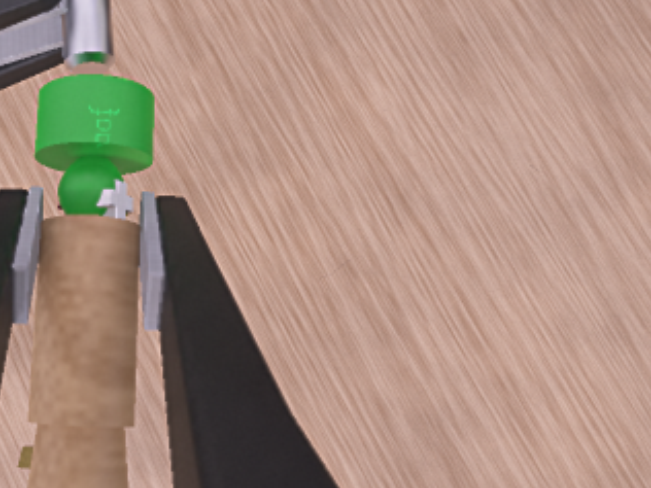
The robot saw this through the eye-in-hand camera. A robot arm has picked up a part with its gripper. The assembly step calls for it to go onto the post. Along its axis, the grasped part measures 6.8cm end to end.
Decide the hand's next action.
Tilt the part's back end 6 degrees right, pivoting on its leading end. Move the part 0.9 mm left and 3.5 mm away from the camera. Then push it straight on.
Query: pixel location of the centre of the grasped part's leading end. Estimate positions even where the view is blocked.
(96, 96)
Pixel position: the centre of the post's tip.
(89, 69)
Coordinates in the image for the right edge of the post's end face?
(107, 68)
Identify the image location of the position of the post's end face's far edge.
(90, 76)
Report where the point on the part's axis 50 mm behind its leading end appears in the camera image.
(83, 383)
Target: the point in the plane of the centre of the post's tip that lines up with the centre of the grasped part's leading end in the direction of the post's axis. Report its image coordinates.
(94, 61)
